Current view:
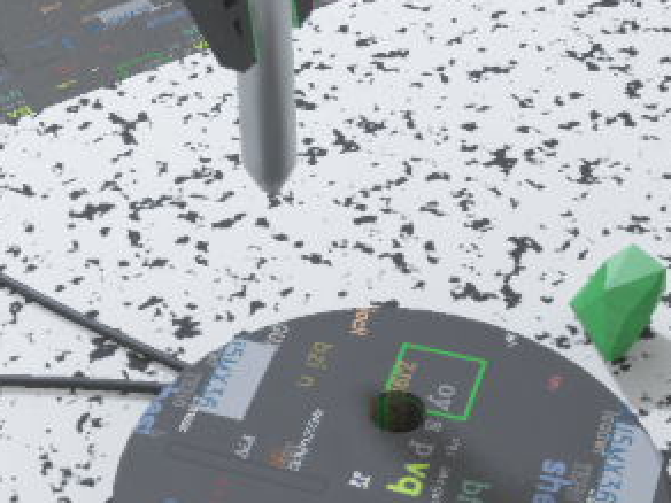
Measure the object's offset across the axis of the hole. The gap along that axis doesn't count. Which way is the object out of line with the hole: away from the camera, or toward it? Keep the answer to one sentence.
It is out of line away from the camera.

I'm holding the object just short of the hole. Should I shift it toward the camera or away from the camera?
I should shift it toward the camera.

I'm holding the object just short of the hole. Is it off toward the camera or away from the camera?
It's off away from the camera.

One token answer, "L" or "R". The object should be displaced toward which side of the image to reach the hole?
R

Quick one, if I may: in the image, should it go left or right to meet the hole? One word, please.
right

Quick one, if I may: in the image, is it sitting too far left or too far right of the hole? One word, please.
left
